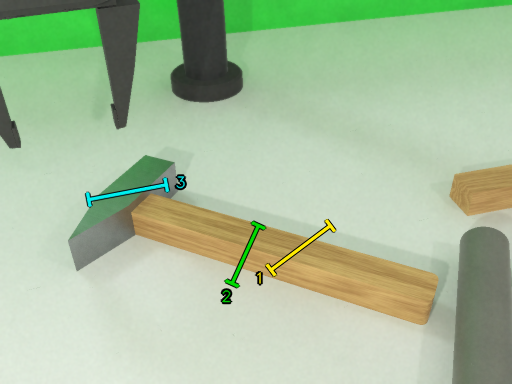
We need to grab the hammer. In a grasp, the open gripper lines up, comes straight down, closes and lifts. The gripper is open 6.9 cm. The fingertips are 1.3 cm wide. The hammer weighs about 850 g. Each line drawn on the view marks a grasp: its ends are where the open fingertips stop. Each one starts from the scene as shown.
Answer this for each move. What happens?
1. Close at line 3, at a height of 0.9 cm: A finger hits the hammer on the way in.
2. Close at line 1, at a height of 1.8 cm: It swings in the fingers, since they grip too far from its center of mass.
